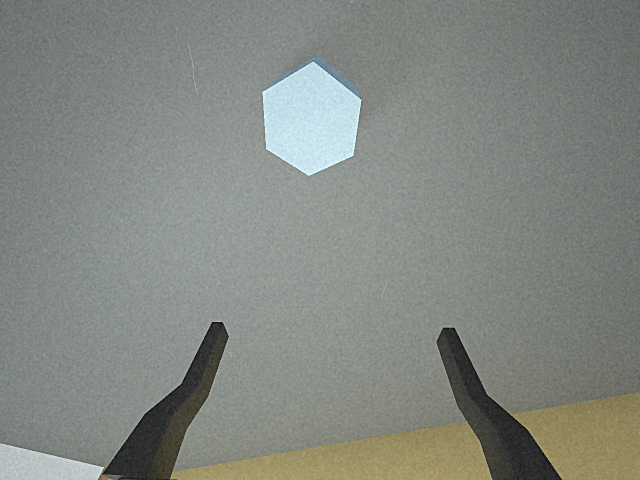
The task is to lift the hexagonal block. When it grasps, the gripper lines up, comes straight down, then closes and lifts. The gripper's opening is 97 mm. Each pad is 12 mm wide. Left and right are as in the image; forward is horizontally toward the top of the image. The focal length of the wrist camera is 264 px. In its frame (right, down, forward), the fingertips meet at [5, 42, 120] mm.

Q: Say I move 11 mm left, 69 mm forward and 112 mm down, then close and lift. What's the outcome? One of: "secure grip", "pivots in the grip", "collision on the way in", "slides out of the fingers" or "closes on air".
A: secure grip

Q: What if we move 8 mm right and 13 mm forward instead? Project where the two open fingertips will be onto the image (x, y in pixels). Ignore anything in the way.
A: [236, 313] and [466, 318]

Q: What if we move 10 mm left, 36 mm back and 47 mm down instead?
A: [245, 298] and [387, 300]

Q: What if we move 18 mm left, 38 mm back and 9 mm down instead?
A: [215, 351] and [383, 356]

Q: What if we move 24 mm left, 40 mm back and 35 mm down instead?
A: [220, 316] and [367, 319]

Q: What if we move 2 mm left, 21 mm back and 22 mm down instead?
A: [241, 316] and [412, 320]

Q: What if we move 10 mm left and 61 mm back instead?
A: [231, 386] and [393, 391]

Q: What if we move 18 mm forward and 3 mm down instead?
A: [218, 298] and [449, 303]

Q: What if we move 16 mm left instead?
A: [191, 328] and [402, 333]
